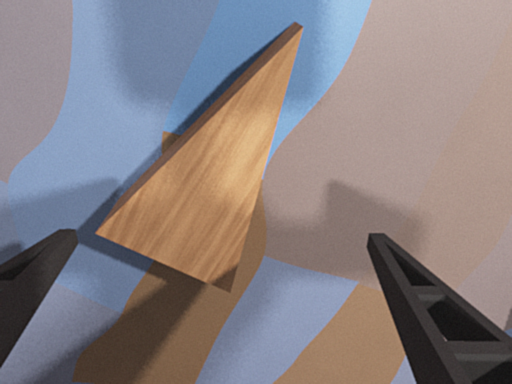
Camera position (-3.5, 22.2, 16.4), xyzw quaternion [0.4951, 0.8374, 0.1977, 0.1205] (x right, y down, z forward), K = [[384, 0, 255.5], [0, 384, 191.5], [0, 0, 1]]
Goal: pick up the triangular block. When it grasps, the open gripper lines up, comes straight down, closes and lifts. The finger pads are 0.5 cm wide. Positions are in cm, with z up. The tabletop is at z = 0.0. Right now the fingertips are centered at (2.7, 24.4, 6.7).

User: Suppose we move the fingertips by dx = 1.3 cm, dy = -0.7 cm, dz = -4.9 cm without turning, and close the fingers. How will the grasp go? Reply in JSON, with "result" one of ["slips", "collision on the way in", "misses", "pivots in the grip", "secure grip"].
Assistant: {"result": "secure grip"}

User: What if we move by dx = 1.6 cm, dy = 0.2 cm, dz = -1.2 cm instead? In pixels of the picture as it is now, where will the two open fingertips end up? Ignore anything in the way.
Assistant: (84, 253) and (336, 256)

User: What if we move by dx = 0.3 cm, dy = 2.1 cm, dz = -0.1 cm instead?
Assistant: (139, 267) and (415, 271)

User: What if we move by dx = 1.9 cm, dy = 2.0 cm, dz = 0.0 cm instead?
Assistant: (118, 302) and (382, 305)
